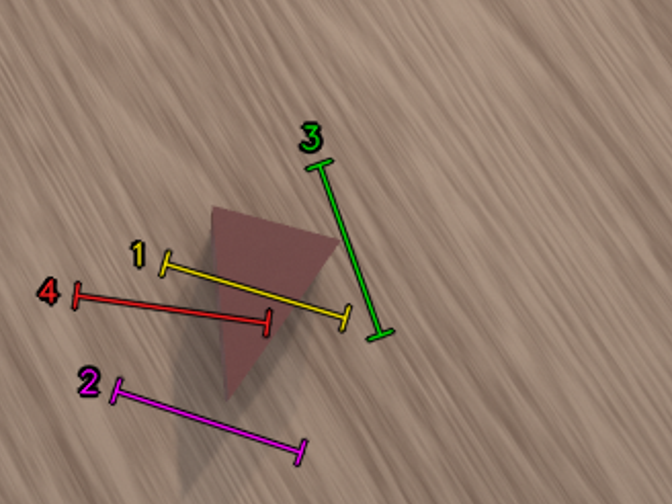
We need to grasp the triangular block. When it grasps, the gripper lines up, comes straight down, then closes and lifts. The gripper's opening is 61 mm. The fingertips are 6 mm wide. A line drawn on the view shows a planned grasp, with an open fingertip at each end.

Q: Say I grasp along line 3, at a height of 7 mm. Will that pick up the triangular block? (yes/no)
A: no
